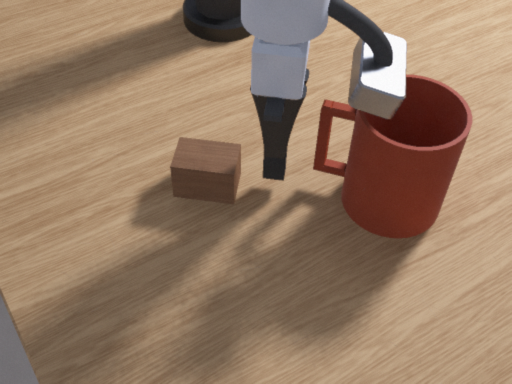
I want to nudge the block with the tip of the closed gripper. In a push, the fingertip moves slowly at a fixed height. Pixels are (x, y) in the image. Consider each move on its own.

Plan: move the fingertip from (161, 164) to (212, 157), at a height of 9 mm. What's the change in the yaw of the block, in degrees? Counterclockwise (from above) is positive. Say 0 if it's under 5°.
-47

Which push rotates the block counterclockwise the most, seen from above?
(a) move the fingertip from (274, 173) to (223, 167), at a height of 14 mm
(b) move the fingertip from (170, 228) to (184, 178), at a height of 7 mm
(a)

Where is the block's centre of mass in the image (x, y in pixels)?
(206, 170)

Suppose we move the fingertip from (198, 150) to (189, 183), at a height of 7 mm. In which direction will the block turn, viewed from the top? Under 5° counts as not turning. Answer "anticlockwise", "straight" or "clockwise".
anticlockwise

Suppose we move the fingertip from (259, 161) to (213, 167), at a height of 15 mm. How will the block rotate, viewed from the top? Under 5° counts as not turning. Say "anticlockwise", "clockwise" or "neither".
anticlockwise

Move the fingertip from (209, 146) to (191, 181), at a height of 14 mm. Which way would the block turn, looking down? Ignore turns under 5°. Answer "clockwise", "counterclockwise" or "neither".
counterclockwise

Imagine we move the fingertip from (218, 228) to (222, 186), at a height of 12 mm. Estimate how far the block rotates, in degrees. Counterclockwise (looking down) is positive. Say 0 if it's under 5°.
17

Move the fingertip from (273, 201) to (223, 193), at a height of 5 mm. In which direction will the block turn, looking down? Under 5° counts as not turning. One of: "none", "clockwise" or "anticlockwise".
clockwise

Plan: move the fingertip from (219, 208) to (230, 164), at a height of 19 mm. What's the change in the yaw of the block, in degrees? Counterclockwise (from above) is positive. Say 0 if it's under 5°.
52
